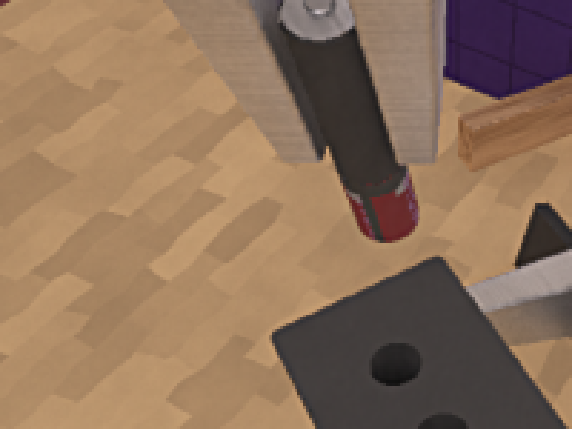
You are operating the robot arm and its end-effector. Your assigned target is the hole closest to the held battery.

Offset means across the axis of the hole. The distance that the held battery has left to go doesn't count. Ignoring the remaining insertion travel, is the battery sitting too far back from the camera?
No.

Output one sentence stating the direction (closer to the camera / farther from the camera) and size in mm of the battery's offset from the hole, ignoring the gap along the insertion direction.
The battery is 2 mm closer to the camera.

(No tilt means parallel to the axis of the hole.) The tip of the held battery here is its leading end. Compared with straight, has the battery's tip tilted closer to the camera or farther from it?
Farther from the camera.

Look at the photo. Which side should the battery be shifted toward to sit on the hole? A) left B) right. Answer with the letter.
A
